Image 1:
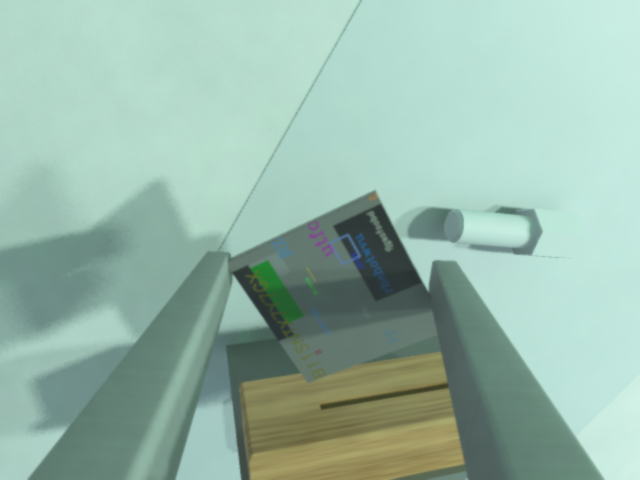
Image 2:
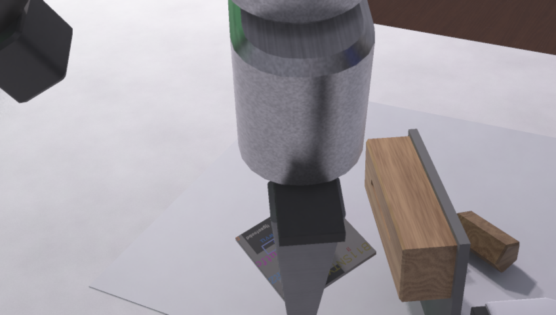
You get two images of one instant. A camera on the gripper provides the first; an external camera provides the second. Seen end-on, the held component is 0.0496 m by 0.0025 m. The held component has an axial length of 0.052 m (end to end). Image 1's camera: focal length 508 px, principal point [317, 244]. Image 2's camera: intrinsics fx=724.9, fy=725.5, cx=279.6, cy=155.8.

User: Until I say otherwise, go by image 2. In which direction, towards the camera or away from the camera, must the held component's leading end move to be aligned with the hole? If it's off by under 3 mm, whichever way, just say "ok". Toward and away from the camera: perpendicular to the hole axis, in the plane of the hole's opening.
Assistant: away
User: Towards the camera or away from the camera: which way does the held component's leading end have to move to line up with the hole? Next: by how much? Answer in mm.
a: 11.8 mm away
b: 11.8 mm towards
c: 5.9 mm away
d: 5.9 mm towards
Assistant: c
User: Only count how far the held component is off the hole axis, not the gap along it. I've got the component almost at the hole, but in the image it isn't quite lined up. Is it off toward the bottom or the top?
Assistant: bottom
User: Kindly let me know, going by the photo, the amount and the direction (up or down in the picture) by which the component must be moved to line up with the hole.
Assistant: Up, 4.4 mm
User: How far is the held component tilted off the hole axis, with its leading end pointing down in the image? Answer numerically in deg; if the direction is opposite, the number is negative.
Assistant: -26
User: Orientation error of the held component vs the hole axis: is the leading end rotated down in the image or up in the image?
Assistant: up
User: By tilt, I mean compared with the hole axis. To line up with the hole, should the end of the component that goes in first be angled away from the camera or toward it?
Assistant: toward
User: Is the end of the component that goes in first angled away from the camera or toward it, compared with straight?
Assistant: away
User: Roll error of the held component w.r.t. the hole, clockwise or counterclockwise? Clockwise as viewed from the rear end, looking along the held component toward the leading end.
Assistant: clockwise
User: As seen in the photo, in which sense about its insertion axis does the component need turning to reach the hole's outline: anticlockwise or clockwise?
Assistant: anticlockwise
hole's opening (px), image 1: [390, 394]
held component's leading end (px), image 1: [374, 356]
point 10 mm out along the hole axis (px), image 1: [393, 373]
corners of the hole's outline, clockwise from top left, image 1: [318, 402], [455, 379], [459, 386], [321, 410]
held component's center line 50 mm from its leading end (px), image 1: [300, 231]
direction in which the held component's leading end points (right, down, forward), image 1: [0.47, 0.80, 0.37]
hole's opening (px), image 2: [380, 208]
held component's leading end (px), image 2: [345, 220]
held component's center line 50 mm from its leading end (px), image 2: [264, 271]
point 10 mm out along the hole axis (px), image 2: [361, 210]
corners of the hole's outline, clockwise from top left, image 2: [371, 178], [390, 236], [389, 242], [371, 183]
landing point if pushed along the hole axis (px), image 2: [382, 217]
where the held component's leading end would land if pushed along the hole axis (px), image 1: [370, 397]
